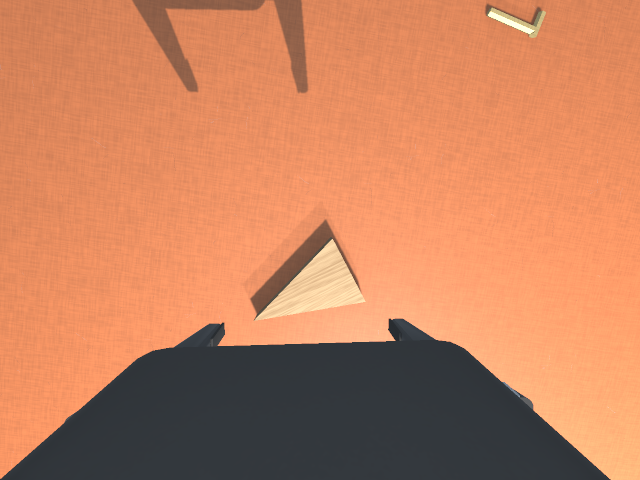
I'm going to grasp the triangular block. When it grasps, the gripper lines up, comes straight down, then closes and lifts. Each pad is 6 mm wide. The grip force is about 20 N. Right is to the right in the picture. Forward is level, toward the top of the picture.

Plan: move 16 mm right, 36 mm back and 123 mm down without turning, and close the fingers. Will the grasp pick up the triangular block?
No.
